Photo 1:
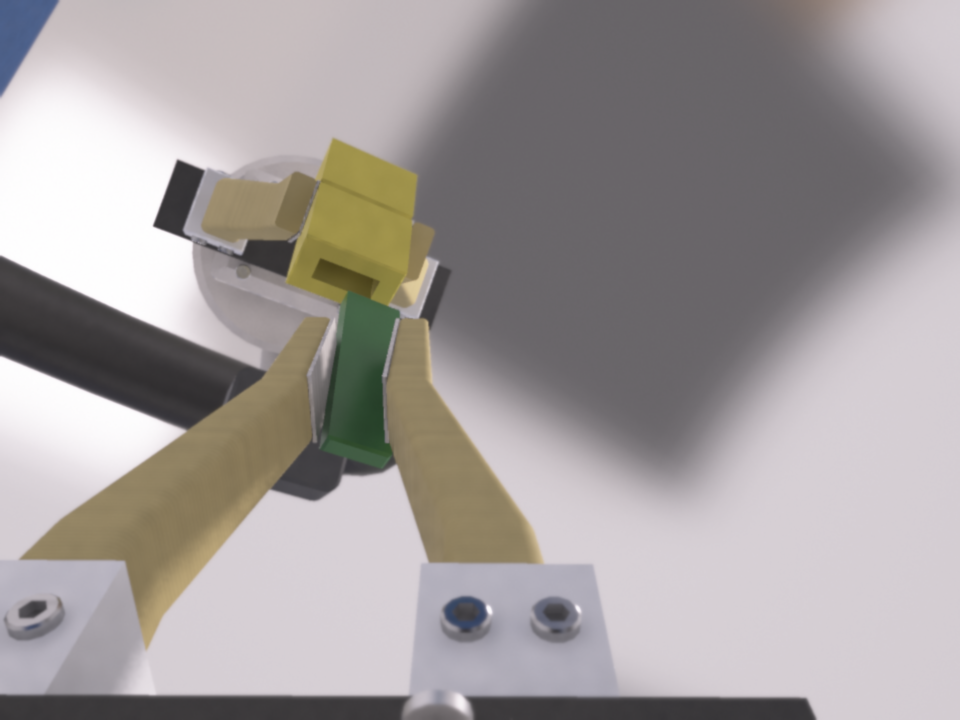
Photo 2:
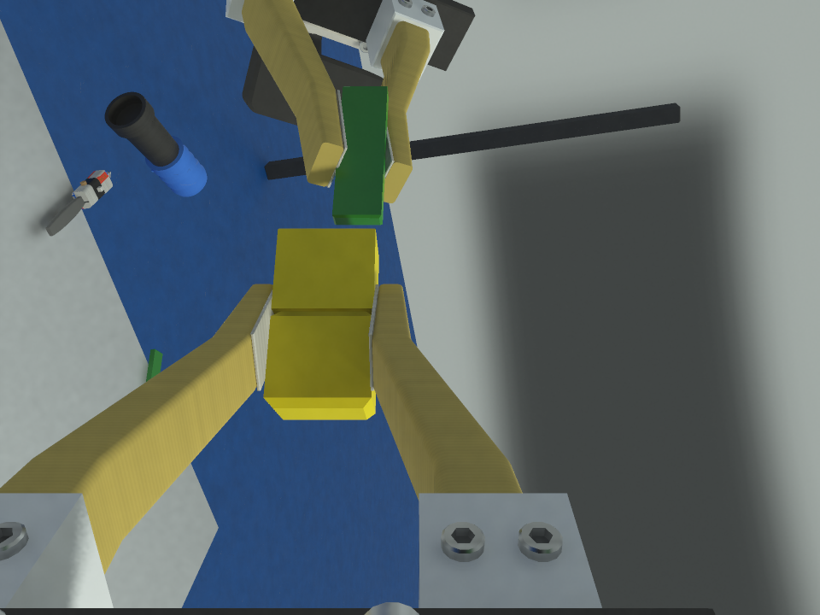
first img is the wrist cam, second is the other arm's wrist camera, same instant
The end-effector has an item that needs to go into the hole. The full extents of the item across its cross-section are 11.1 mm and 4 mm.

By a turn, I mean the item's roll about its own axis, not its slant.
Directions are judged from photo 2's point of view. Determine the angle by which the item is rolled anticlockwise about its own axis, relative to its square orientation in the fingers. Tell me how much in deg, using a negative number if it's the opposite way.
+28
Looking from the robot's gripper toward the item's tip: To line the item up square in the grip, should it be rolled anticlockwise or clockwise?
Anticlockwise
